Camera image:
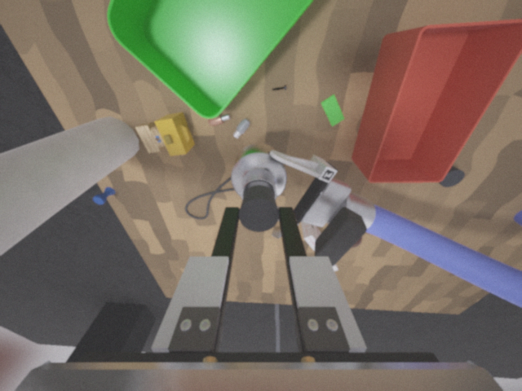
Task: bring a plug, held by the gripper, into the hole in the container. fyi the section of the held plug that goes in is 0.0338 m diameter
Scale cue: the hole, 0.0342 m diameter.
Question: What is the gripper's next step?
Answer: It's lined up and straight, so slide it straight in.
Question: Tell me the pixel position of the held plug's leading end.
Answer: [258, 199]
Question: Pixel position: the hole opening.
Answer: [258, 195]
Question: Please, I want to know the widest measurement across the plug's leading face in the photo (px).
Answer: 31 px
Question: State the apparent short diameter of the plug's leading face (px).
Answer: 27 px
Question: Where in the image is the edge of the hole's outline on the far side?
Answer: [258, 209]
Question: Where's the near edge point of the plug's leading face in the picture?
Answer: [258, 185]
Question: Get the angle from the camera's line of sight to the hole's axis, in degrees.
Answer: 29 degrees
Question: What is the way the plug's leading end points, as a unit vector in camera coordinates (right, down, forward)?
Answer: [0.00, -0.48, 0.88]
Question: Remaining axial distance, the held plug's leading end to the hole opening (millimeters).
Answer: 7.0 mm
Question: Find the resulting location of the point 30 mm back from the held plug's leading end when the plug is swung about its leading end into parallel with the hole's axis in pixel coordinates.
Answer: [258, 216]
